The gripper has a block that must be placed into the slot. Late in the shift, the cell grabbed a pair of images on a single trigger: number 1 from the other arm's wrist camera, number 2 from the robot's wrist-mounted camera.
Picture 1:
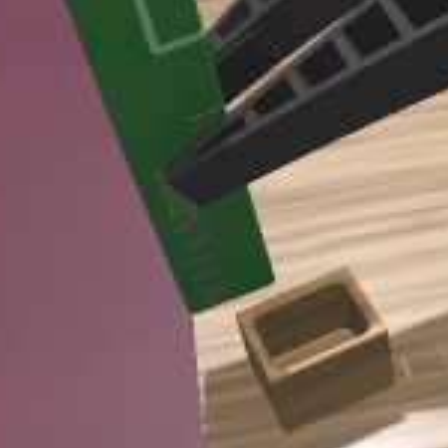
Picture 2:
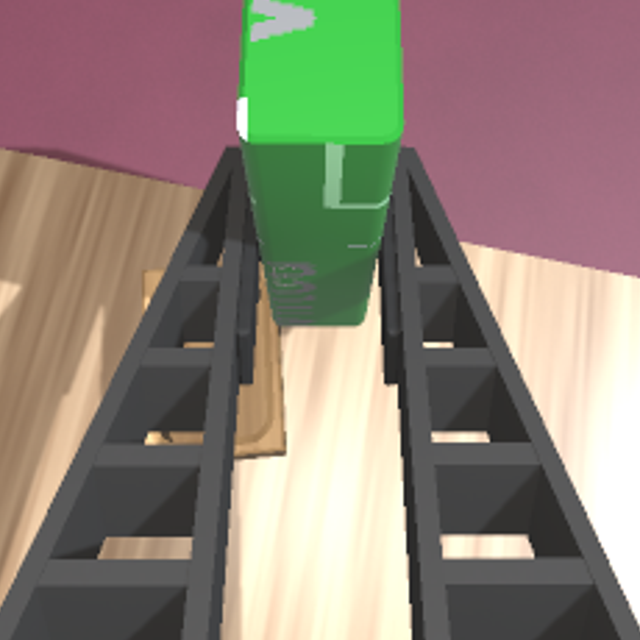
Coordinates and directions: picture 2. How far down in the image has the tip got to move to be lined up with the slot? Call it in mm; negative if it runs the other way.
13.2
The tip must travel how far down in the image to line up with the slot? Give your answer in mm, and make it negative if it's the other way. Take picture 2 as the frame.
13.2
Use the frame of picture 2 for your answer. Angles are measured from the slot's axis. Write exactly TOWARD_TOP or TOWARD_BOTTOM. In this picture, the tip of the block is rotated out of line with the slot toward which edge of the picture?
TOWARD_BOTTOM
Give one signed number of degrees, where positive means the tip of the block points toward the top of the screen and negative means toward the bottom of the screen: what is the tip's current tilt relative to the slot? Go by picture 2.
-2
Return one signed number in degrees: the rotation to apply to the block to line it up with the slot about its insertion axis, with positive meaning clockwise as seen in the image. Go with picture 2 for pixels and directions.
-5
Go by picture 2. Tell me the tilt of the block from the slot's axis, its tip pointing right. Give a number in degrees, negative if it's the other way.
0
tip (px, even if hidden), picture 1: (225, 278)
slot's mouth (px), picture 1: (309, 320)
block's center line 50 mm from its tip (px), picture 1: (162, 98)
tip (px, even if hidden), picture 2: (319, 258)
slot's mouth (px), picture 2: (210, 356)
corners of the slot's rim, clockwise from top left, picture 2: (157, 284), (260, 275), (267, 433), (156, 444)
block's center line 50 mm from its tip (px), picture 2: (320, 155)
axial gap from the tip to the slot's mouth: 3.5 mm
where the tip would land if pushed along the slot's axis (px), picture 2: (319, 262)
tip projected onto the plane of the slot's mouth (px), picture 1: (228, 288)
